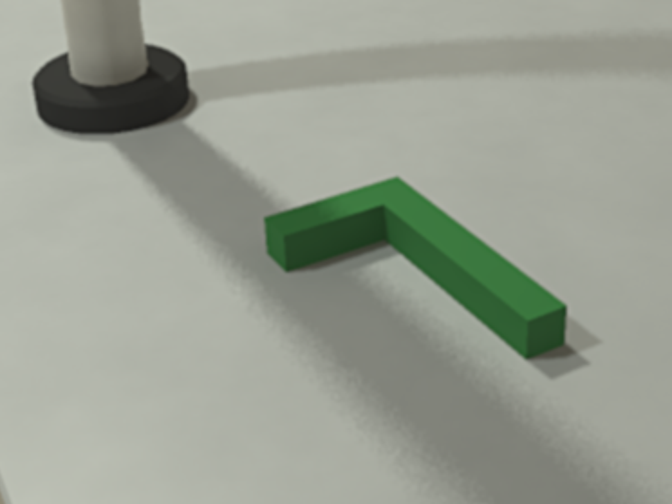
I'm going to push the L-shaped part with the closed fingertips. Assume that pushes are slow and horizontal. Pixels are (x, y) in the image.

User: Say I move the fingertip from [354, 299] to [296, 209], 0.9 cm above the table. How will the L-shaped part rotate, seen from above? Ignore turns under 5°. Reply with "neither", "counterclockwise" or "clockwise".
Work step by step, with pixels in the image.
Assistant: In the image, it goes mostly up.
The center of mass is at [417, 251].
The push's line passes left of the center of mass.
Pushing up, left of the center of mass, turns it clockwise.
Answer: clockwise
